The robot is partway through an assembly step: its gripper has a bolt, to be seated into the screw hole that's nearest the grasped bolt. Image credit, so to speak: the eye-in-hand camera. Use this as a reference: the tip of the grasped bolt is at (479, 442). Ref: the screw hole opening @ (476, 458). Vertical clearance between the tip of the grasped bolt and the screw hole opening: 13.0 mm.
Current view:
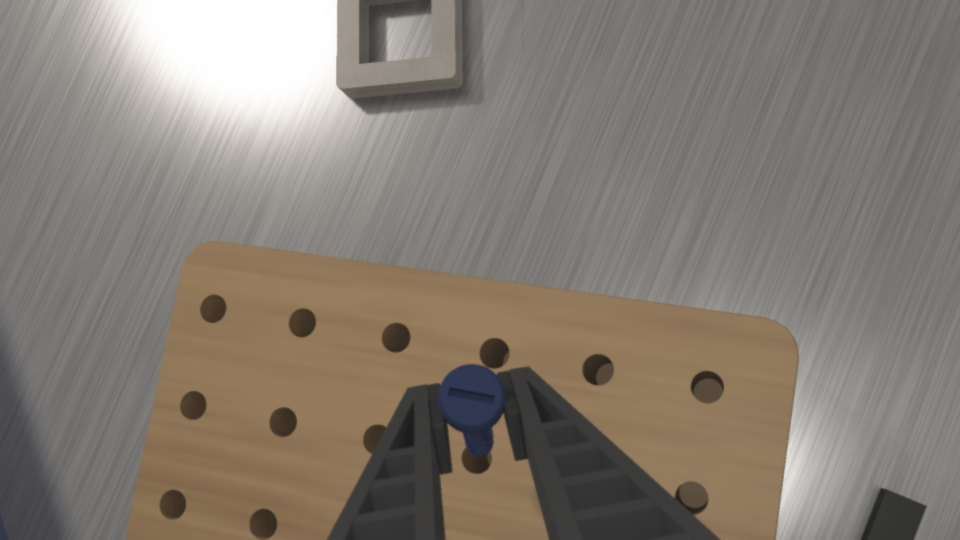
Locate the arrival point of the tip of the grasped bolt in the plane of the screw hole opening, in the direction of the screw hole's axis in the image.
(493, 442)
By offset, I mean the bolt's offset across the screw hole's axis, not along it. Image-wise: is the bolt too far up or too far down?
Too far up
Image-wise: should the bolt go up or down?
Down
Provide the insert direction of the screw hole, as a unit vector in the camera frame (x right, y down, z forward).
[0.22, 0.16, 0.96]
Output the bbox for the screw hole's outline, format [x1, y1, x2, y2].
[461, 442, 491, 474]
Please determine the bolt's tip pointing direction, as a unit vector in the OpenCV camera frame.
[0.03, 0.35, 0.94]
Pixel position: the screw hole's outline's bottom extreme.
(476, 474)
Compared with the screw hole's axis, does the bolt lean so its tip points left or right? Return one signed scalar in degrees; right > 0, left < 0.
-11
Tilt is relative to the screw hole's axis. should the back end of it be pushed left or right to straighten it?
left
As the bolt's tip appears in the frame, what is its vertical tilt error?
Tip tilted down
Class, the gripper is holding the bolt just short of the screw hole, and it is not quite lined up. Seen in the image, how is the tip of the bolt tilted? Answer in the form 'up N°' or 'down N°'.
down 11°
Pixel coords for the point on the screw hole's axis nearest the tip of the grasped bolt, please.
(462, 458)
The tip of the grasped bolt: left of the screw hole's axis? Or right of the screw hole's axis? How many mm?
Right, 4 mm
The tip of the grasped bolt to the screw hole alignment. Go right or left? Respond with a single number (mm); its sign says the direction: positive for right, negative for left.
-4
